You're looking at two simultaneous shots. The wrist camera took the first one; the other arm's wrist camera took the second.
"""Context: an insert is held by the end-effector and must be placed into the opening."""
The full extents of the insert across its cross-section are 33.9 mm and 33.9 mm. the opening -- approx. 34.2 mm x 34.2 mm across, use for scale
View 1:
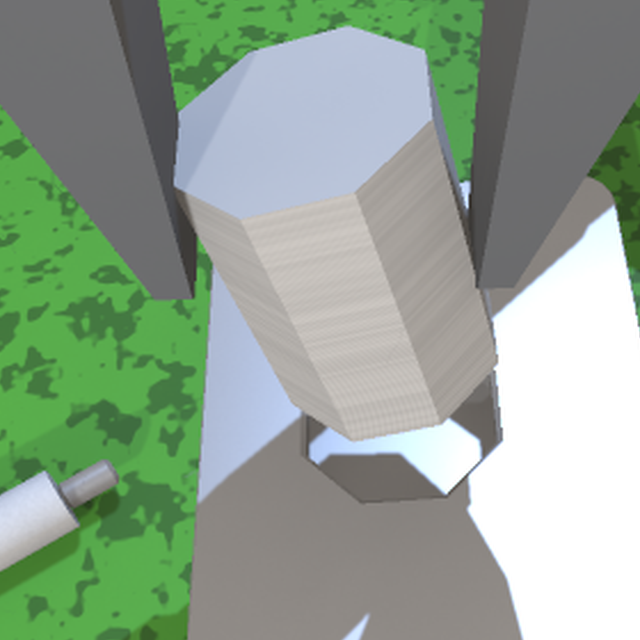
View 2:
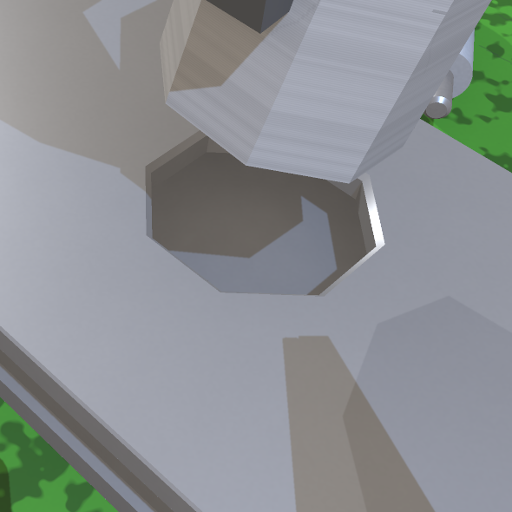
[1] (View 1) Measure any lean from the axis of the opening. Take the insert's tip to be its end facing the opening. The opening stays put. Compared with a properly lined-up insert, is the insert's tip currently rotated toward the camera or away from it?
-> The tip is rotated 6° toward the camera.

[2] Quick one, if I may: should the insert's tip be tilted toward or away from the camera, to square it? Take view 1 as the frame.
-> Away

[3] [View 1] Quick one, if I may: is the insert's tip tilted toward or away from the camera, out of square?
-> Toward

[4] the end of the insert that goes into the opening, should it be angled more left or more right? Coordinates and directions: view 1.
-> left

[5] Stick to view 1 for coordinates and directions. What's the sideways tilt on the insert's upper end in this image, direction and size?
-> Left, 10°

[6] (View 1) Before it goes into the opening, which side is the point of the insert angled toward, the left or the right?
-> It's angled toward the right.

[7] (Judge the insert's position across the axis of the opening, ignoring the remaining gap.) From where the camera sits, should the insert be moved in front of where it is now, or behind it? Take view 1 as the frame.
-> behind

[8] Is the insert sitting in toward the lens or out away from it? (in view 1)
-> in

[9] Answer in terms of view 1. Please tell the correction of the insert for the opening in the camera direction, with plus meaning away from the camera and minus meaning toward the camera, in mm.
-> +1 mm
